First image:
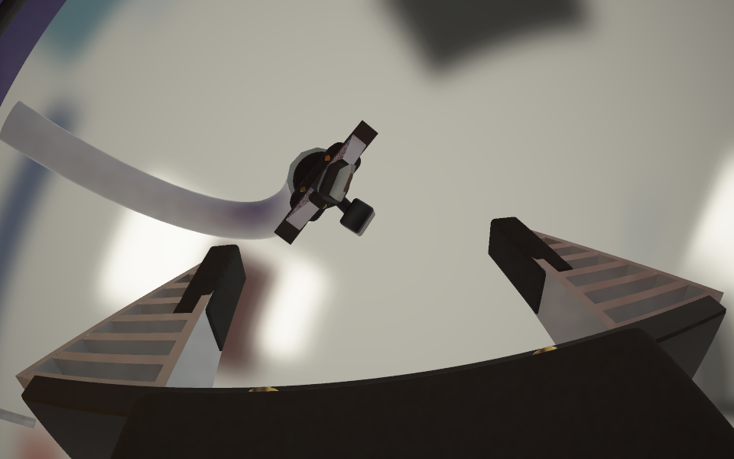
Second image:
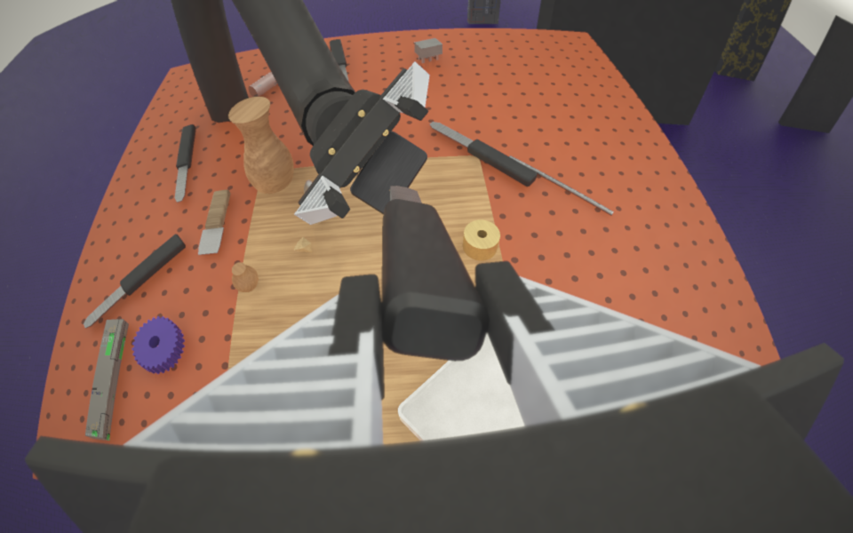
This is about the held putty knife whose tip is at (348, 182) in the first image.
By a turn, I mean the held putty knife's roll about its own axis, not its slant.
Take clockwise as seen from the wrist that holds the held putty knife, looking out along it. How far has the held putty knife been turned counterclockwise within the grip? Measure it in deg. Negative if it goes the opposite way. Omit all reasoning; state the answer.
-16
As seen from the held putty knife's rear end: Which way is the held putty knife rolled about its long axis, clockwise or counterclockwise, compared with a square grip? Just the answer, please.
clockwise
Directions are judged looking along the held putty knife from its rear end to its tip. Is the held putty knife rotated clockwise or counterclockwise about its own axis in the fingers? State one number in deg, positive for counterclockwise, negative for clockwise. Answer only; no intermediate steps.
-16
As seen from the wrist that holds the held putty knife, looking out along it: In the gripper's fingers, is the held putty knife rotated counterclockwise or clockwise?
clockwise
